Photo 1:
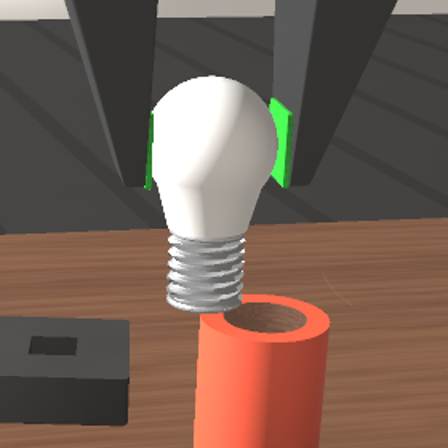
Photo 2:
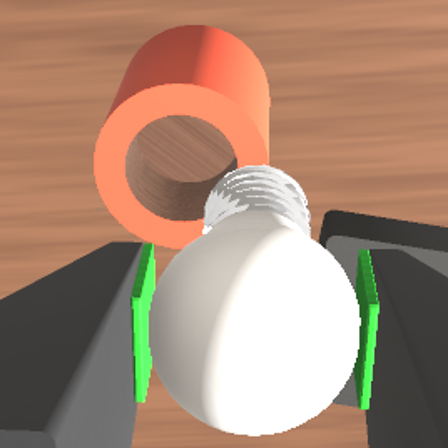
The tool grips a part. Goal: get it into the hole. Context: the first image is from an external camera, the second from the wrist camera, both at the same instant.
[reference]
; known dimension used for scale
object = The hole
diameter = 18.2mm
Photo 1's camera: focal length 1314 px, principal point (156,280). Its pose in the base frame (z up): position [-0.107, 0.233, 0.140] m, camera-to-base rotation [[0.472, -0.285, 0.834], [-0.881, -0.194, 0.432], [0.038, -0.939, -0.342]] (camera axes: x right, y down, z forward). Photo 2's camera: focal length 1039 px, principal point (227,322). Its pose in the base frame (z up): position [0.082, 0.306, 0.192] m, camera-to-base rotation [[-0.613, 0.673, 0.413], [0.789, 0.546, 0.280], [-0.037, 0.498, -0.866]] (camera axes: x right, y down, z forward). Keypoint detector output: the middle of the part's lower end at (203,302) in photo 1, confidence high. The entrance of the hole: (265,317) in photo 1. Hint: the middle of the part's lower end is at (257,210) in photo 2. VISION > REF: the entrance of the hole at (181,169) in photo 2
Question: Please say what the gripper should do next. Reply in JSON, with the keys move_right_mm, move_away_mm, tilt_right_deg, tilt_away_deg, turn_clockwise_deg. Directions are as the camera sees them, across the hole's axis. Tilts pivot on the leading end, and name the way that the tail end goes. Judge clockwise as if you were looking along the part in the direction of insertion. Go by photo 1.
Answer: {"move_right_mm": 13.4, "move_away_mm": -3.2, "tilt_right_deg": 0, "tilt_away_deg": -2, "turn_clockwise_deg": 0}
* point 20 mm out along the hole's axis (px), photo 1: (271,229)
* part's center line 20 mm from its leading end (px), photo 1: (208,213)
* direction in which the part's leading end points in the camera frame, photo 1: [-0.03, 0.95, 0.30]
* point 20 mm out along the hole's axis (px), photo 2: (170,221)
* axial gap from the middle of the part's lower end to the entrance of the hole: 1.4 mm
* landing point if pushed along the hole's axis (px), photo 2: (257,207)
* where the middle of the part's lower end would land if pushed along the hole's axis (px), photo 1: (203,307)
